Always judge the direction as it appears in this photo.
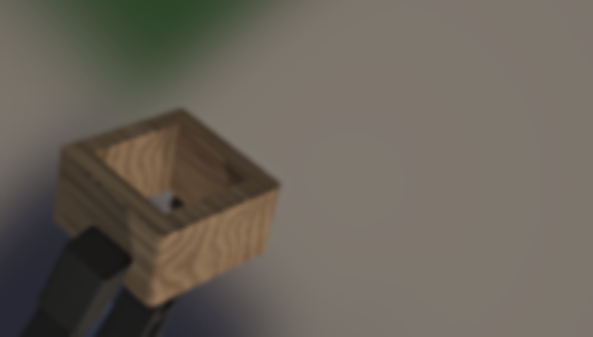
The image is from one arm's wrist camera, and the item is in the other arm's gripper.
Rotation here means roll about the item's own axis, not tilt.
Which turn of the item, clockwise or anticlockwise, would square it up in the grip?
anticlockwise
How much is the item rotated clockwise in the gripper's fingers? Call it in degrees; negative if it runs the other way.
15
